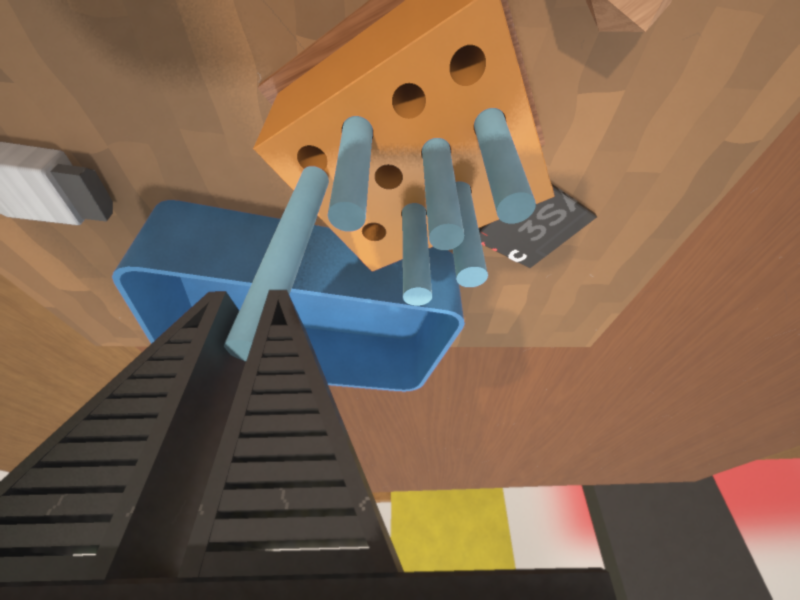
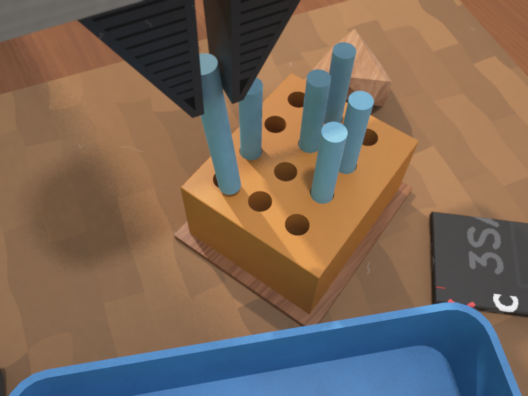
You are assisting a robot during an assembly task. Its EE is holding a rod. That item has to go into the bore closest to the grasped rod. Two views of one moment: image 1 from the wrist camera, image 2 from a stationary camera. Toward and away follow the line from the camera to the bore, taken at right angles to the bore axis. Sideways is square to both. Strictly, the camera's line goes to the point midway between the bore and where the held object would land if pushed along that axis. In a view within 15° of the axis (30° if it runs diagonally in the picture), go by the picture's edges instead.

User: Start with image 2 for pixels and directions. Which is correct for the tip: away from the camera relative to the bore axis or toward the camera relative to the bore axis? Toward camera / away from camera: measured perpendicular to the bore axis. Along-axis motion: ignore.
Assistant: Toward
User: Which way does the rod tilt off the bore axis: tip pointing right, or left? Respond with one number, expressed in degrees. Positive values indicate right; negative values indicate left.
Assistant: 5
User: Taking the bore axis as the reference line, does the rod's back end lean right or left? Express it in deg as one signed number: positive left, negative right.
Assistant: 5
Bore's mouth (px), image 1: (312, 159)
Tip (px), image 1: (315, 178)
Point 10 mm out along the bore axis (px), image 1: (307, 179)
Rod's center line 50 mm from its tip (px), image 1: (264, 306)
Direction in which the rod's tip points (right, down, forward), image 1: [0.06, -0.78, 0.62]
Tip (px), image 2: (229, 185)
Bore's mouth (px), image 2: (224, 179)
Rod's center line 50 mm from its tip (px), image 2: (209, 92)
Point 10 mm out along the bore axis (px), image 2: (223, 163)
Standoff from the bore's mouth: 0.25 cm
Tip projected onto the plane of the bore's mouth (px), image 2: (230, 188)
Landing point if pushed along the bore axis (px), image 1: (316, 174)
